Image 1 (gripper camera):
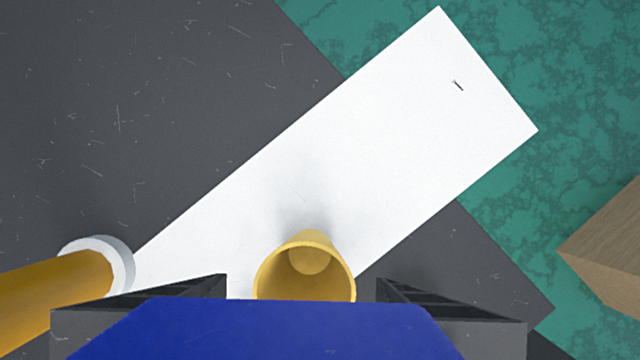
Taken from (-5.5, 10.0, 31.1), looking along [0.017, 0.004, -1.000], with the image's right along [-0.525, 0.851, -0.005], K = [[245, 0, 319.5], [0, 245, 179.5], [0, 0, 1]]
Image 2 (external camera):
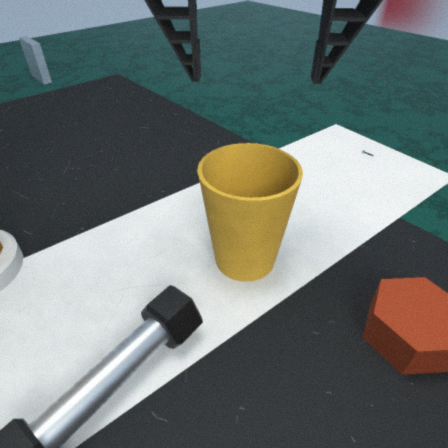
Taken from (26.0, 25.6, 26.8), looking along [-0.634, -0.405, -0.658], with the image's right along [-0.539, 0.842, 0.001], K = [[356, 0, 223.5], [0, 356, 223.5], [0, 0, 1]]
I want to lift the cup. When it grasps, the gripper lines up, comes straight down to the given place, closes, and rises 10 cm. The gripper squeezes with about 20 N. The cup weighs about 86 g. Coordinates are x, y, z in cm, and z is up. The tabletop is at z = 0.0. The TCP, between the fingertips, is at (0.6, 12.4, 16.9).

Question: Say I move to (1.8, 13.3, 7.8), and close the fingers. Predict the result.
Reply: A finger hits the cup on the way in.

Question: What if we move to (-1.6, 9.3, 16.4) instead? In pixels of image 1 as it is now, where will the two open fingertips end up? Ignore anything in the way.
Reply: (206, 223) and (349, 227)

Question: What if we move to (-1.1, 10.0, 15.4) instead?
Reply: (218, 233) and (352, 236)

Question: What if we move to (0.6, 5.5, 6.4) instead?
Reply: (209, 203) and (294, 205)

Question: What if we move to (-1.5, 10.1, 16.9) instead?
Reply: (212, 234) and (361, 238)

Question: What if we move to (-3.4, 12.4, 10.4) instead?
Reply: (281, 211) and (383, 214)

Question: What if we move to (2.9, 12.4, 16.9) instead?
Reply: (207, 317) and (355, 321)

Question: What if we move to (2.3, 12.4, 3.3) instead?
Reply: (265, 244) and (341, 246)

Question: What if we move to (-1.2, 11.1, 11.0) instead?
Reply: (252, 227) and (358, 230)
